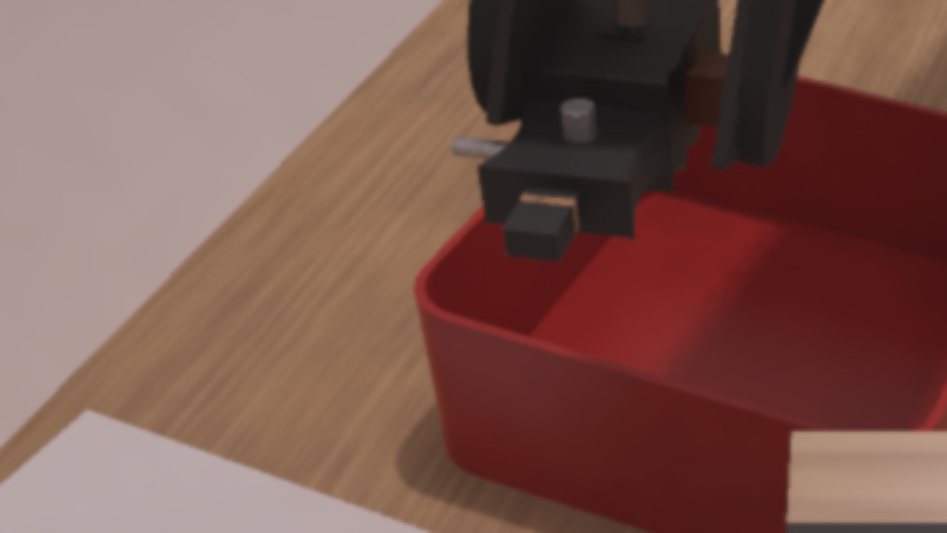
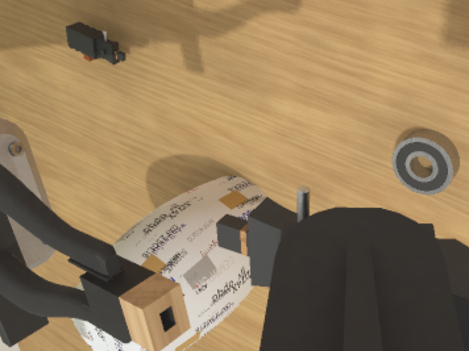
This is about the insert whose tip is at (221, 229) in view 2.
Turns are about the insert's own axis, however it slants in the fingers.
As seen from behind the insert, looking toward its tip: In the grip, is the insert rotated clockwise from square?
yes
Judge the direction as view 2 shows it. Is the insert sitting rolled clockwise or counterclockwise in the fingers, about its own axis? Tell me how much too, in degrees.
clockwise, 6°
